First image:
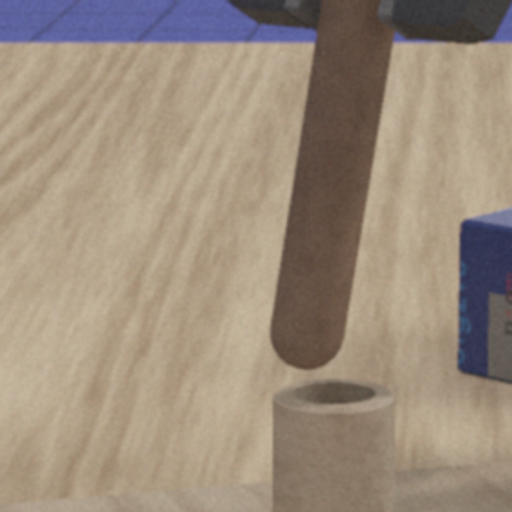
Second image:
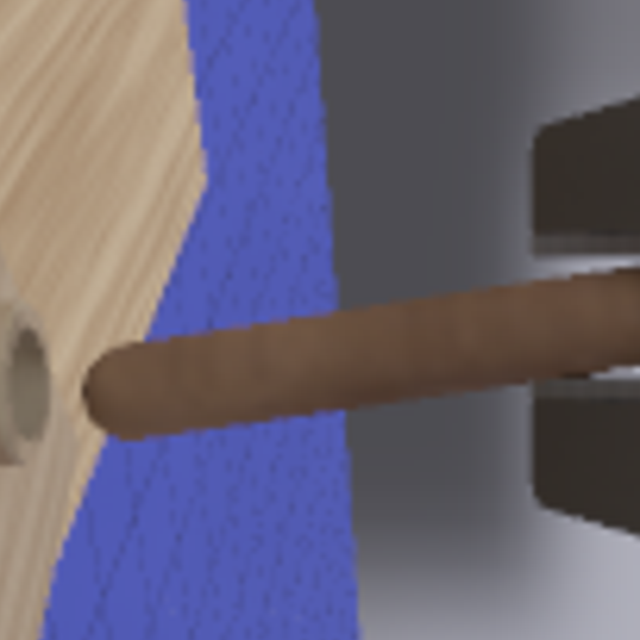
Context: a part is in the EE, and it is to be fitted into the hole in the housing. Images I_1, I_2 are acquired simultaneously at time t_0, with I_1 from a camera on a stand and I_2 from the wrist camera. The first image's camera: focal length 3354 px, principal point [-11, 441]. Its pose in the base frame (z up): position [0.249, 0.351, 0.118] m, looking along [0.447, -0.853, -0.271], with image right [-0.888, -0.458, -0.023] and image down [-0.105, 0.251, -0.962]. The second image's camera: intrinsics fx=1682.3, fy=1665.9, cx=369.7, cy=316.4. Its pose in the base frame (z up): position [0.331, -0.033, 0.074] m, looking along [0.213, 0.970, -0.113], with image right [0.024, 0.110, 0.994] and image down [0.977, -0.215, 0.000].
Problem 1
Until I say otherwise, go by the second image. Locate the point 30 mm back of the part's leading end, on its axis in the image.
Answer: [514, 334]

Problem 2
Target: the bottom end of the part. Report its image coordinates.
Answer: [85, 399]

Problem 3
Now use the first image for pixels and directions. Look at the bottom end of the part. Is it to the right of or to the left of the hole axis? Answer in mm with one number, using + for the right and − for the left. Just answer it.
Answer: -3.0

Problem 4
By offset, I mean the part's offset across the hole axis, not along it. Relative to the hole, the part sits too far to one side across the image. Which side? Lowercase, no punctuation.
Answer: left

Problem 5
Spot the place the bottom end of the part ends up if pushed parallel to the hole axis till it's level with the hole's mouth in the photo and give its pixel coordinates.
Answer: [301, 399]

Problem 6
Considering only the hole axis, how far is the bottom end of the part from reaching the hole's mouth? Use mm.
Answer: 3.0 mm

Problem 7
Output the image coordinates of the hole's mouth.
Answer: [333, 393]

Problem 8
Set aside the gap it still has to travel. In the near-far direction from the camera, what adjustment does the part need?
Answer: Move it farther from the camera.

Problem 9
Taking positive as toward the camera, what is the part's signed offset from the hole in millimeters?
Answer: +2.1 mm

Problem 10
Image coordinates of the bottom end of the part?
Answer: [301, 367]

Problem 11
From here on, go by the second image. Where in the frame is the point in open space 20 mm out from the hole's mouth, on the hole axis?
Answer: [322, 384]

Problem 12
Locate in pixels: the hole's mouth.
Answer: [28, 383]

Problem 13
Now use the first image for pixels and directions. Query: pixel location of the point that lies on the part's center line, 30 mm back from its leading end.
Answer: [353, 45]

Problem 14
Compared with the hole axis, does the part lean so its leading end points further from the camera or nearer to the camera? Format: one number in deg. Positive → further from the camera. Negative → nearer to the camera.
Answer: 3

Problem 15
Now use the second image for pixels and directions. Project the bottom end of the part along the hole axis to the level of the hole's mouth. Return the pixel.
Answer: [44, 398]

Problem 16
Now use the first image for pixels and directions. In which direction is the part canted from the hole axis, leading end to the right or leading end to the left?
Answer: left

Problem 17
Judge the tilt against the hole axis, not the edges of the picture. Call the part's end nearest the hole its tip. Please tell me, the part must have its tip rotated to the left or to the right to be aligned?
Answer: To the right.
